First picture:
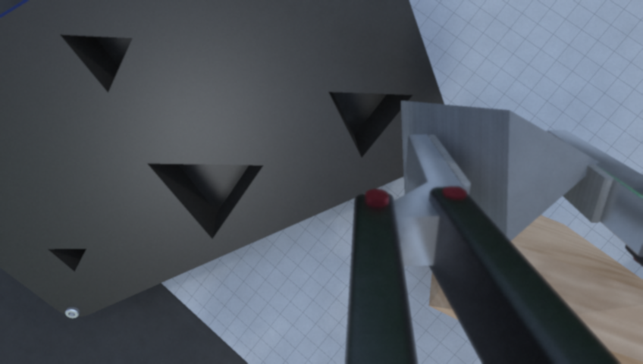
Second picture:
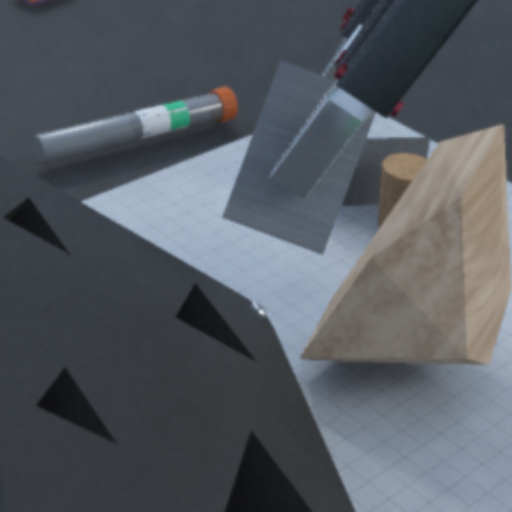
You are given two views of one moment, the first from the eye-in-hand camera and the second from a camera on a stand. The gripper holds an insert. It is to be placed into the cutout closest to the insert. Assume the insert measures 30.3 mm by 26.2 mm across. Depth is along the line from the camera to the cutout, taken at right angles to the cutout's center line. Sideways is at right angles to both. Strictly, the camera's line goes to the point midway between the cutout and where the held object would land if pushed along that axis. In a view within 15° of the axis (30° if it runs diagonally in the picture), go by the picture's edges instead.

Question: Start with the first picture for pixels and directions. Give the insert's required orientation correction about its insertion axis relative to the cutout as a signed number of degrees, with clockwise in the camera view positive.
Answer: -25°
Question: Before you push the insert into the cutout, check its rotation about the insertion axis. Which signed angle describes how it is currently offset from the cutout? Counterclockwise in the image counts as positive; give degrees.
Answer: -25°
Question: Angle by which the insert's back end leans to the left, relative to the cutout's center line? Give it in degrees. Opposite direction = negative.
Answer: -21
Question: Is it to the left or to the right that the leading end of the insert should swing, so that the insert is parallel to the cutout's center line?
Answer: right
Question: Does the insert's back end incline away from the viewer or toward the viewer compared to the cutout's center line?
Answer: toward
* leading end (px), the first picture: (427, 145)
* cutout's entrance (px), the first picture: (367, 116)
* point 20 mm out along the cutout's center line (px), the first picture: (378, 141)
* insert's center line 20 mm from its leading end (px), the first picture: (465, 155)
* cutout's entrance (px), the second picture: (209, 320)
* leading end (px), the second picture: (270, 232)
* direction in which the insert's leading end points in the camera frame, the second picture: [-0.35, 0.94, -0.01]
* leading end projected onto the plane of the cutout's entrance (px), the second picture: (210, 298)
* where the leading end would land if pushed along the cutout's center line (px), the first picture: (406, 110)
